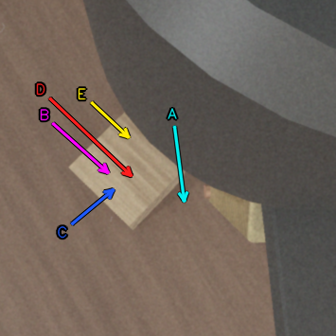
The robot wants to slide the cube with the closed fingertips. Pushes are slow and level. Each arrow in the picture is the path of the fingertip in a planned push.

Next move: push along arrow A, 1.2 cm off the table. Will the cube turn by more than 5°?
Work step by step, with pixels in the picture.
The push goes from (174, 126) to (184, 200).
In the picture, it goes mostly down.
The center of mass is at (130, 174).
The push's line passes right of the center of mass.
Pushing down, right of the center of mass, turns it clockwise.
Answer: Yes.
